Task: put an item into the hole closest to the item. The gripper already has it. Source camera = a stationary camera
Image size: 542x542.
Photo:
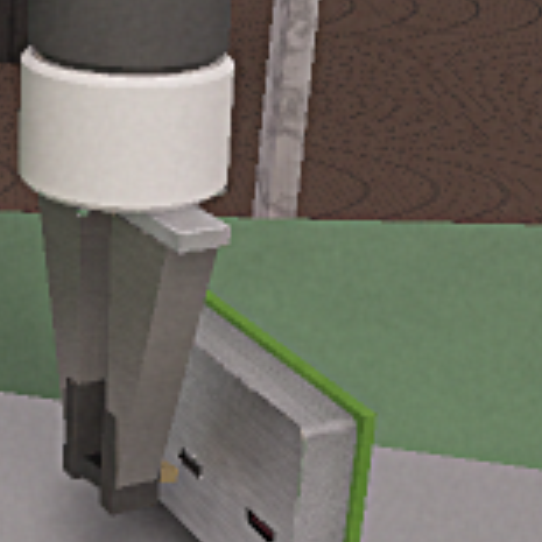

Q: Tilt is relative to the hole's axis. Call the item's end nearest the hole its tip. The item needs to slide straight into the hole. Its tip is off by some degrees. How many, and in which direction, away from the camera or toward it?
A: 16 degrees, away from the camera.
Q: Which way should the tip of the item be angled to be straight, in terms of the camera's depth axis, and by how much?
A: Toward the camera, 16°
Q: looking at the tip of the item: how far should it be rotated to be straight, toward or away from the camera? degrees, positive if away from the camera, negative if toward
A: -16°
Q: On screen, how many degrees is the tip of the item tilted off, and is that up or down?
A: 5°, down
